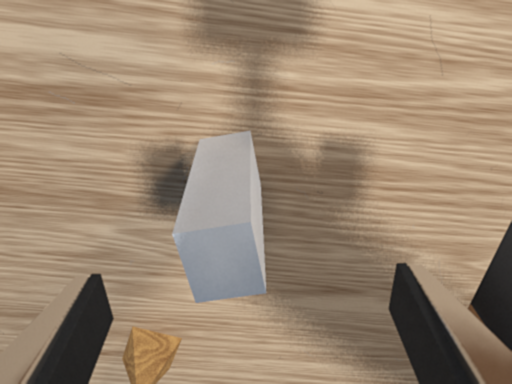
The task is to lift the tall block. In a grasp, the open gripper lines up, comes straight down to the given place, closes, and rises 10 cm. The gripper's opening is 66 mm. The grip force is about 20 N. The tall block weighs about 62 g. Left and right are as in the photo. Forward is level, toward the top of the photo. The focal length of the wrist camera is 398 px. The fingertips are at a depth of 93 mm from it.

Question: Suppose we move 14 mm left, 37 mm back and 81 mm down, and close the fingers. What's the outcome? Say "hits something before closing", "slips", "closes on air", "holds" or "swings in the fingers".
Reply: holds

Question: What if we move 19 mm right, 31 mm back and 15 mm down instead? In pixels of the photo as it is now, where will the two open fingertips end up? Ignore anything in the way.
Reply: (203, 335) and (421, 327)

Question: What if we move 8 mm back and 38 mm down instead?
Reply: (148, 230) and (351, 223)
